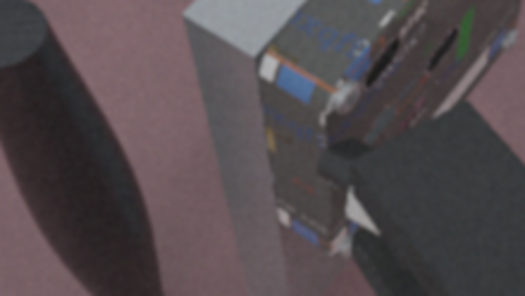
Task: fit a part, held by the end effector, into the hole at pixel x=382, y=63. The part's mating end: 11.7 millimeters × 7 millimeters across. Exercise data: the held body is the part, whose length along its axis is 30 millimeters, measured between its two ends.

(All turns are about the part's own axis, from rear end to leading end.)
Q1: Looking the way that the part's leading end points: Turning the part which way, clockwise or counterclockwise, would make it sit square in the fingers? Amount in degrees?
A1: counterclockwise, 30°
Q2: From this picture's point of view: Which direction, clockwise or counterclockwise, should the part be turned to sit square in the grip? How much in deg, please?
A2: counterclockwise, 30°
